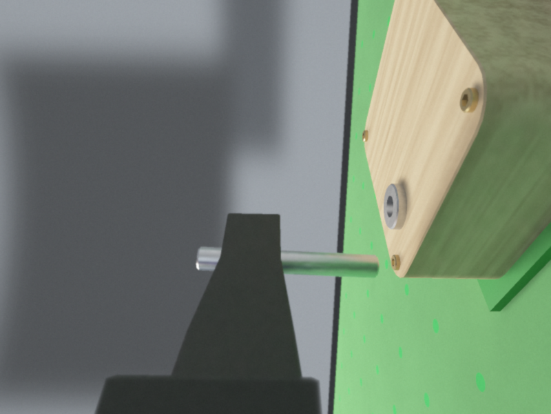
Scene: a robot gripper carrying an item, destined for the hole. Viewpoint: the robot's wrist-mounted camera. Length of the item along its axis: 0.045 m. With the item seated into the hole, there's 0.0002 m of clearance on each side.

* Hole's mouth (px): [389, 206]
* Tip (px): [376, 266]
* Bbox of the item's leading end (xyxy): [373, 256, 379, 276]
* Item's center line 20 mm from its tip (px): [297, 262]
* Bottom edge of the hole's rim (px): [389, 217]
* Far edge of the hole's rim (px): [386, 207]
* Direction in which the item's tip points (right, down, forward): [1.00, 0.05, 0.03]
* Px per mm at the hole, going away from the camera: 1.1
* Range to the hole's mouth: 11.4 cm
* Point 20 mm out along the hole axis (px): [319, 205]
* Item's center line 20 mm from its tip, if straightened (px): [297, 265]
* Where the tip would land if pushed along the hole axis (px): [401, 266]
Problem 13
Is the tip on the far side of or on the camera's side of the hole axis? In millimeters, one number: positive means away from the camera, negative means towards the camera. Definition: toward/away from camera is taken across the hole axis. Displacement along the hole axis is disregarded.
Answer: -10
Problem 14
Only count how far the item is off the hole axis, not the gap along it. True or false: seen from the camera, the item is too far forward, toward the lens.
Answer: True
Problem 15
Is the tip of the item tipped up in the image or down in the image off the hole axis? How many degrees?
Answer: 2° down
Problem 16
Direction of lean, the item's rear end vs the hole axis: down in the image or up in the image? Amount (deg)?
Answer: 2° up
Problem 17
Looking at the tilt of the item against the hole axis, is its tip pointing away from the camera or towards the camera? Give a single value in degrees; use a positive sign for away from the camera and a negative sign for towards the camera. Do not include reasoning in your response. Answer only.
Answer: 1
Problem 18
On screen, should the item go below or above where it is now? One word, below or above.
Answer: above
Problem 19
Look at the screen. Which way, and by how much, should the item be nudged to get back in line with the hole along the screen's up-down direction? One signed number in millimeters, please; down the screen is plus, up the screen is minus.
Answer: -16 mm
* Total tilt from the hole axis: 2°
